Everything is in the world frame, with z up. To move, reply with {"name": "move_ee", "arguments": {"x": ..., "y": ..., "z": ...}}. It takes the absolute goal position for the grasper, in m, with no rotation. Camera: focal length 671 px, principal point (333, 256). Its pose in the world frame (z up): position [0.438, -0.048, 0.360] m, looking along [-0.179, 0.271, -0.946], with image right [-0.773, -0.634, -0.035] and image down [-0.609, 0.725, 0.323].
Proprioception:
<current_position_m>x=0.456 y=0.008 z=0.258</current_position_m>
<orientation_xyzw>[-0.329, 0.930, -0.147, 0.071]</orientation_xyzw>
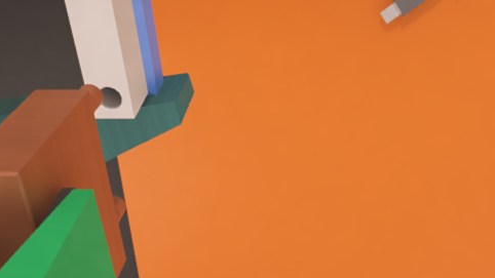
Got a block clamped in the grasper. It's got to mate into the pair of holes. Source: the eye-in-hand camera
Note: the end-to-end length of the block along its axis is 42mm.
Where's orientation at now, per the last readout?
[-0.329, 0.930, -0.147, 0.071]
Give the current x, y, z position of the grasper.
x=0.456 y=0.008 z=0.258
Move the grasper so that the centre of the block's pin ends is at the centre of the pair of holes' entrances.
{"name": "move_ee", "arguments": {"x": 0.469, "y": -0.008, "z": 0.255}}
